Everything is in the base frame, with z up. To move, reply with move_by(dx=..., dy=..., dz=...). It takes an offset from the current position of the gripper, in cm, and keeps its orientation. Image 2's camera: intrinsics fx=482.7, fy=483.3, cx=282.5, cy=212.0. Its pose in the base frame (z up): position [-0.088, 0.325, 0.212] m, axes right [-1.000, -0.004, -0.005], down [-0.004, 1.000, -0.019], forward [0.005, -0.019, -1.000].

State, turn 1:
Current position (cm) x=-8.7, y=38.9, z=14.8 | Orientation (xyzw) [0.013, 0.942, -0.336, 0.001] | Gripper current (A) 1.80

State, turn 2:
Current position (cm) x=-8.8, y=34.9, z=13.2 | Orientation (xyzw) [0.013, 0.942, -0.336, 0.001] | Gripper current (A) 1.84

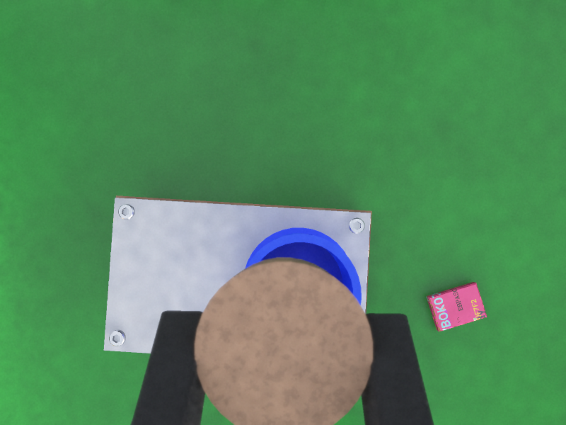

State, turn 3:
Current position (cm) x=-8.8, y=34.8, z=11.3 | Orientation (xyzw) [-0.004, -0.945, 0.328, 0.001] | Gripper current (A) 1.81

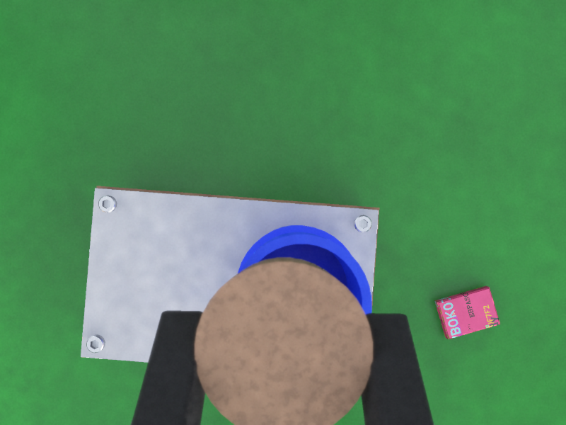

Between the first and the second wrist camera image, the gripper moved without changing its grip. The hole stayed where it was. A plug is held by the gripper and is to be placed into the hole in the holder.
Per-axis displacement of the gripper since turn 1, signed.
x=-0.1, y=-4.1, z=-3.5
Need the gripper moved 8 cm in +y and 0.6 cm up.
move_by(dx=0.0, dy=8.0, dz=0.6)
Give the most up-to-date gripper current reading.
1.81 A
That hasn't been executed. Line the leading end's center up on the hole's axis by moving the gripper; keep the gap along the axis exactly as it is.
move_by(dx=-0.4, dy=-0.1, dz=0.0)
